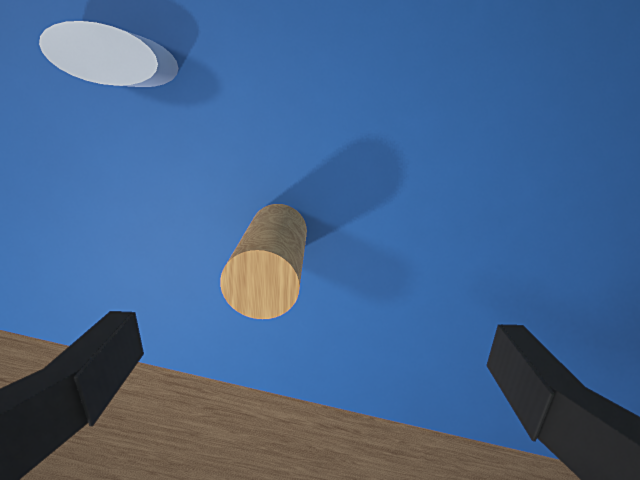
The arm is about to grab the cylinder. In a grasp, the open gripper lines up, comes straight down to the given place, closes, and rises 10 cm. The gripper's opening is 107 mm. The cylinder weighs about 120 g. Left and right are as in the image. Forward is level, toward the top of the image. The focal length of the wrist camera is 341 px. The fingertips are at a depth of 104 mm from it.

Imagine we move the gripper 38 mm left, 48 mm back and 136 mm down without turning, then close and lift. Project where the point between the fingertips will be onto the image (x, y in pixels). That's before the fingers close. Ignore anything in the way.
(268, 271)

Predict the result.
It's held firmly, and lifts cleanly.

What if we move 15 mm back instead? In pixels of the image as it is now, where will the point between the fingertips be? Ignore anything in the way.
(316, 378)

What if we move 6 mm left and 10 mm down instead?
(297, 319)

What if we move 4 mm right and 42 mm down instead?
(326, 273)

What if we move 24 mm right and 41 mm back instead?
(386, 435)
